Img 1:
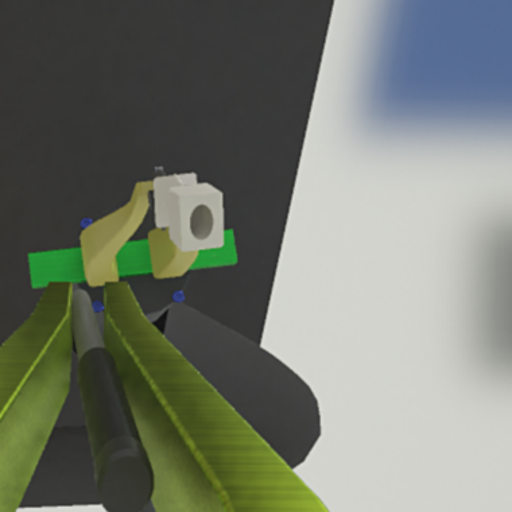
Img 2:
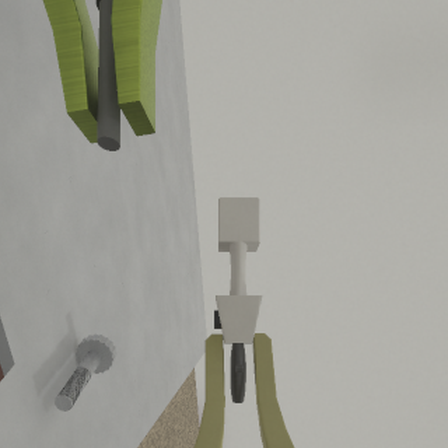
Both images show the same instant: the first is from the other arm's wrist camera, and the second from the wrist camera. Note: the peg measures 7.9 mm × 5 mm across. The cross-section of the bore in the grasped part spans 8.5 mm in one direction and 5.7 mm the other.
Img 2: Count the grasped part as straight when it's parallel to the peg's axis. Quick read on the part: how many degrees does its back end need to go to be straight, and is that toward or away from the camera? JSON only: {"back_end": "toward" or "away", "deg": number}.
{"back_end": "toward", "deg": 2.6}

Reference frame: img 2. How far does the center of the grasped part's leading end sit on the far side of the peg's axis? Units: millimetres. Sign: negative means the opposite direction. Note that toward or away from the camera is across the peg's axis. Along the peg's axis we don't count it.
+10.6

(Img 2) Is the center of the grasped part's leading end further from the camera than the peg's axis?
Yes

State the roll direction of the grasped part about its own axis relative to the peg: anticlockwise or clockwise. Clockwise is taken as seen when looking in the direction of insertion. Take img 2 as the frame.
Clockwise

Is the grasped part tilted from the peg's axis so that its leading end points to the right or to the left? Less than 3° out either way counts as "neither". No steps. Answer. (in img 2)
neither

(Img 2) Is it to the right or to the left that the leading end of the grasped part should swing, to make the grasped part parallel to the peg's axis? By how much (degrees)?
1.3° left
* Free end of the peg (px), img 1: (79, 306)
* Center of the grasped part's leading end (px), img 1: (201, 222)
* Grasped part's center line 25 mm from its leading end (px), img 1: (175, 200)
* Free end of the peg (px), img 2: (108, 144)
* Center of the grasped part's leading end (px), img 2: (238, 204)
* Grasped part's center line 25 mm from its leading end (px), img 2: (238, 300)
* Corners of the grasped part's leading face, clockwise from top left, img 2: (218, 196), (260, 197), (256, 211), (218, 211)
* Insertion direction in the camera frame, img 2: [-0.02, -0.99, 0.16]
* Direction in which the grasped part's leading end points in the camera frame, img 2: [0.00, -0.99, 0.12]
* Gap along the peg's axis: 11.1 mm
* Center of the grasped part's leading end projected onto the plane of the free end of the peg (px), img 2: (237, 164)
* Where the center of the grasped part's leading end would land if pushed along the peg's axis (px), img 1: (214, 232)

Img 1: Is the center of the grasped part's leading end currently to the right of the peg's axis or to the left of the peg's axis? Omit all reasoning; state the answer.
Right
